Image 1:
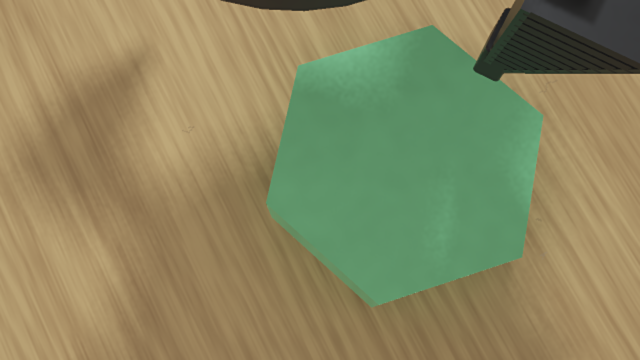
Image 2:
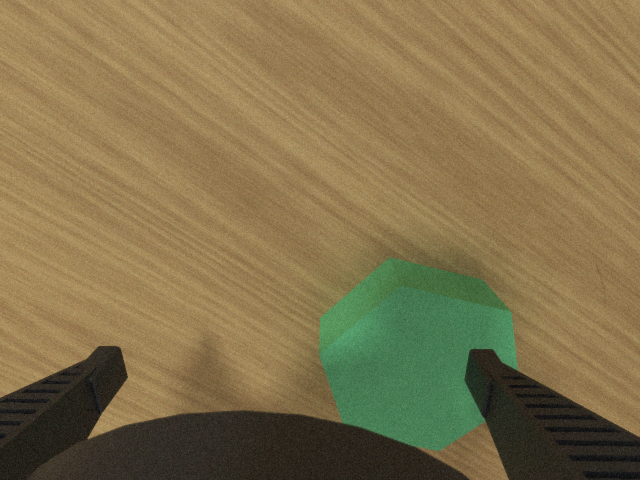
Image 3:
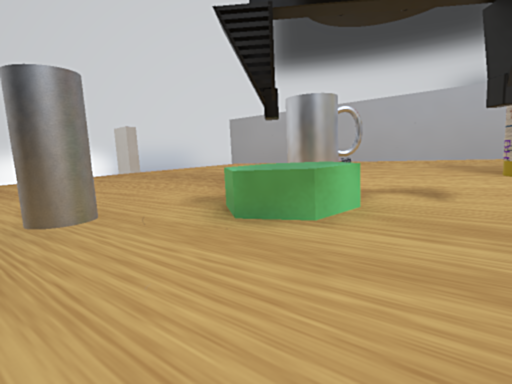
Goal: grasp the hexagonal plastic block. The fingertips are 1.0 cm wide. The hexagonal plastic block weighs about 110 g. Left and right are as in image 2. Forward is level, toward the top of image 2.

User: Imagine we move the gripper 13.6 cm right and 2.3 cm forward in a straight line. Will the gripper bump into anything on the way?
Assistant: Yes.
